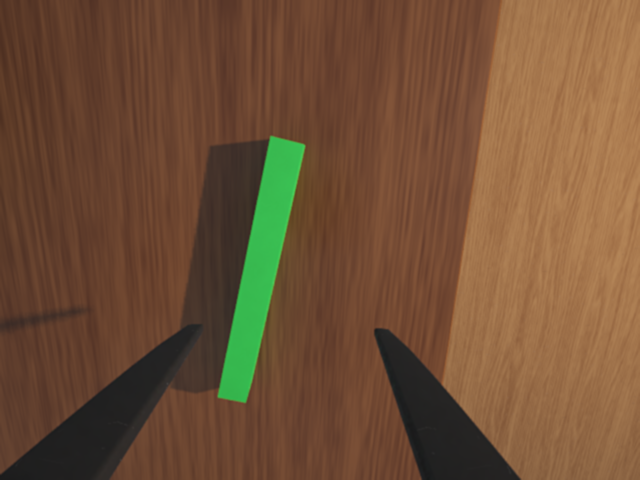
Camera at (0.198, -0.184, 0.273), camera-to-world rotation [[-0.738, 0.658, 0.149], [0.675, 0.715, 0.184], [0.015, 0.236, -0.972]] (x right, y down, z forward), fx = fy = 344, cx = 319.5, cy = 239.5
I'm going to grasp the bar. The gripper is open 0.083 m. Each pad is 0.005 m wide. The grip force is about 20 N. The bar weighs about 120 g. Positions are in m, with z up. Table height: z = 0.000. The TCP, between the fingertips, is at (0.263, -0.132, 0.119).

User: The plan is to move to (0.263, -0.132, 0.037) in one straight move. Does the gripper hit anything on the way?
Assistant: No.
